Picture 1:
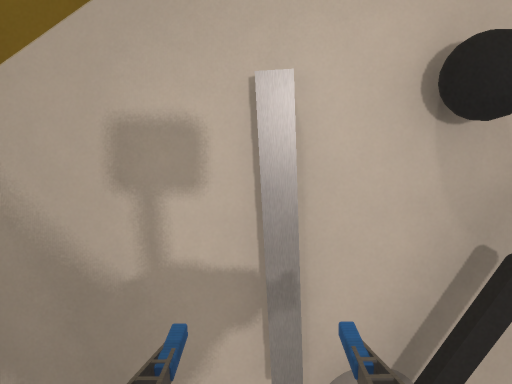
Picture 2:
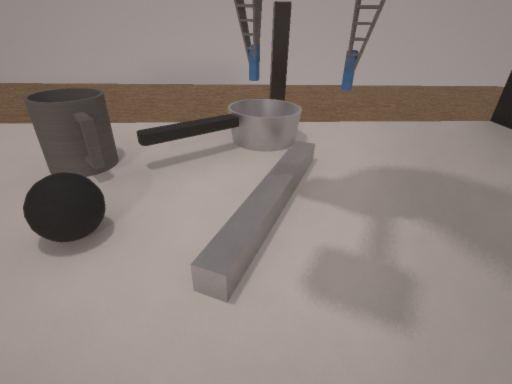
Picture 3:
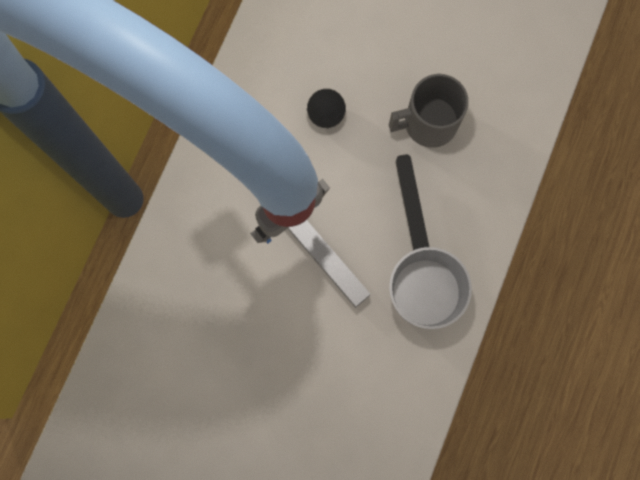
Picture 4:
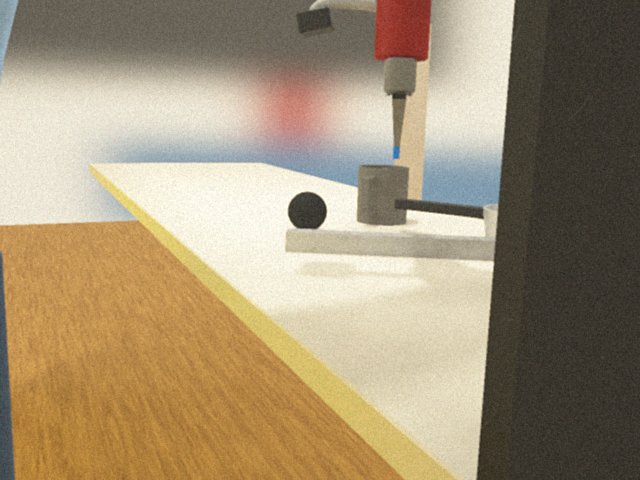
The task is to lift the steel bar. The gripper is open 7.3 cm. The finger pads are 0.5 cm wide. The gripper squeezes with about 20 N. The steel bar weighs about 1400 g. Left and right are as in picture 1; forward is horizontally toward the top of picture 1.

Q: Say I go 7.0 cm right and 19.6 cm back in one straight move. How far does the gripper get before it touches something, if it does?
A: All the way
